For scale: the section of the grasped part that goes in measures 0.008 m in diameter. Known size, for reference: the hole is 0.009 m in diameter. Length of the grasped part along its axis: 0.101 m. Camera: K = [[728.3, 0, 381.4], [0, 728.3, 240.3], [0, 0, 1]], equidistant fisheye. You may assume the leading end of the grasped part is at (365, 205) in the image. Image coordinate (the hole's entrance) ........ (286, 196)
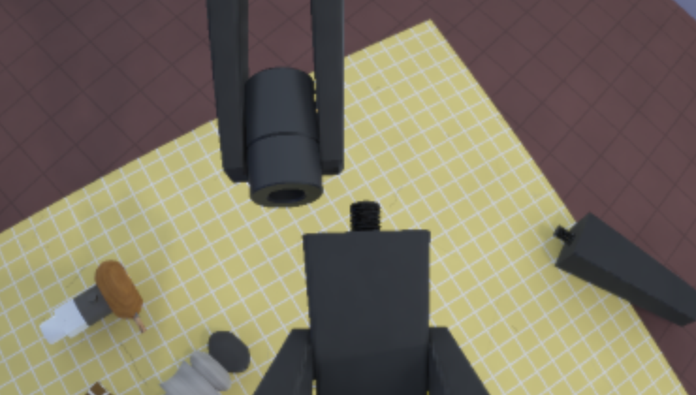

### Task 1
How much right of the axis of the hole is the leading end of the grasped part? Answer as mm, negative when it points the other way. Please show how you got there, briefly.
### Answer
Tip at (365, 205), hole at (286, 196)
Gap along the axis ≈ 1.6 mm
Pushed straight in, it lands at (364, 199)
Its miss has a component of 77.1 px right
Scale that way ≈ 4.08 px/mm
Offset = 77.1 / 4.08 = 18.9 mm
=> 18.9

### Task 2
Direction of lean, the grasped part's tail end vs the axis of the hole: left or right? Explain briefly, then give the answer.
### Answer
Tip at (365, 205)
30 mm back along its center line: (369, 324)
If it were straight, that would be at (378, 323)
The difference has a component of 8.9 px left
At about 4.18 px/mm, that's 8.9 / 4.18 = 2.1 mm
Its tail end leans asin(2.1 / 30) = 4° that way, so its tip points right
=> left

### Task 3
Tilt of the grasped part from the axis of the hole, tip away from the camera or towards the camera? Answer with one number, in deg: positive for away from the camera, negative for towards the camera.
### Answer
0

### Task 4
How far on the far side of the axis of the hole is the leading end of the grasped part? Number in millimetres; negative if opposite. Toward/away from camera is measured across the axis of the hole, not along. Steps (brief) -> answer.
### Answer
Tip at (365, 205), hole at (286, 196)
Gap along the axis ≈ 1.6 mm
Pushed straight in, it lands at (364, 199)
Its miss has a component of 10.1 px away from the camera
Scale that way ≈ 1.37 px/mm
Offset = 10.1 / 1.37 = 7.4 mm
=> 7.4

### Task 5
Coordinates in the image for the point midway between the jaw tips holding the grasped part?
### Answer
(369, 345)

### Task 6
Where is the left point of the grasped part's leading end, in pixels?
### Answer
(349, 205)

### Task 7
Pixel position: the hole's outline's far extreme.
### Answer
(288, 202)

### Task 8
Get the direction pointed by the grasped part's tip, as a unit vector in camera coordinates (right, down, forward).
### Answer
[-0.04, -0.96, 0.27]

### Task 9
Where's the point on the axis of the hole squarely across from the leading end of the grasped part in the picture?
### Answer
(287, 202)

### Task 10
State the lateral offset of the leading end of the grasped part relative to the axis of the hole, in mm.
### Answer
20.3 mm
